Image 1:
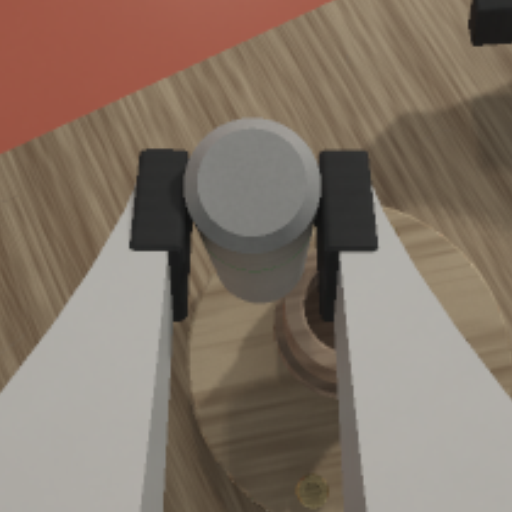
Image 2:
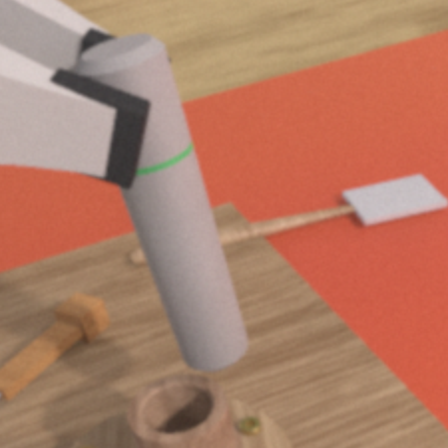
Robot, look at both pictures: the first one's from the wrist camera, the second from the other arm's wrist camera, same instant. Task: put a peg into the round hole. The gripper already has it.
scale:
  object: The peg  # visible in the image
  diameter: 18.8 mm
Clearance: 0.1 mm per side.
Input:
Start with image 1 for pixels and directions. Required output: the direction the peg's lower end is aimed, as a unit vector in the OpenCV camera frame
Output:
[0.03, 0.31, 0.95]
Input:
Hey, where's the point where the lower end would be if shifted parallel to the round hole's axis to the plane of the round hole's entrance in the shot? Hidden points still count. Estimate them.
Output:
(259, 260)
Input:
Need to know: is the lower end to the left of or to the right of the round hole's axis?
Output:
Left
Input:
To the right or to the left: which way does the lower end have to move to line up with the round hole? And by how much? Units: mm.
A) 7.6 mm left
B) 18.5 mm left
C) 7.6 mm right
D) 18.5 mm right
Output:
D
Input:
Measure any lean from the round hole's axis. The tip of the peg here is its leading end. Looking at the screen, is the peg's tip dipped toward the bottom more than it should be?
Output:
No
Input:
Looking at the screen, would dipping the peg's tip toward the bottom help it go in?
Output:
Yes
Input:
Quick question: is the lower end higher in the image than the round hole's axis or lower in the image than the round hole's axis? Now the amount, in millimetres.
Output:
Higher, 9.3 mm
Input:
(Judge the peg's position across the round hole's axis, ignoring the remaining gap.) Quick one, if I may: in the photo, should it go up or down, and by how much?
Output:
Down, 9.3 mm
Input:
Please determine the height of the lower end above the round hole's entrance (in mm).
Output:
2.1 mm
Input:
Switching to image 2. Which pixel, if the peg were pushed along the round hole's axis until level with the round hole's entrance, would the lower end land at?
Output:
(218, 360)
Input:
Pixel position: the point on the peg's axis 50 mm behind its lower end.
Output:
(161, 184)
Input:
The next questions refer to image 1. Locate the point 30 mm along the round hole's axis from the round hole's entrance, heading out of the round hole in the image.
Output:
(364, 272)
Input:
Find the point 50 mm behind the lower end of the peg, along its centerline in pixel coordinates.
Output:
(255, 217)
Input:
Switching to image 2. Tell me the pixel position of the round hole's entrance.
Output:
(177, 406)
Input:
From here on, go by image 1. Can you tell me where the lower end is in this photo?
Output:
(259, 257)
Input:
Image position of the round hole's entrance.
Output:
(350, 305)
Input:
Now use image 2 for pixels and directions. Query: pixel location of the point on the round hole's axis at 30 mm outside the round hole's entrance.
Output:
(151, 312)
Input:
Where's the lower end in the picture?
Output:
(217, 354)
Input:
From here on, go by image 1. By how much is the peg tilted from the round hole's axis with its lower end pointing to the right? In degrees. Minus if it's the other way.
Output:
1
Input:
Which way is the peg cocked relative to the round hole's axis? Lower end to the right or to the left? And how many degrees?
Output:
Right, 1 deg
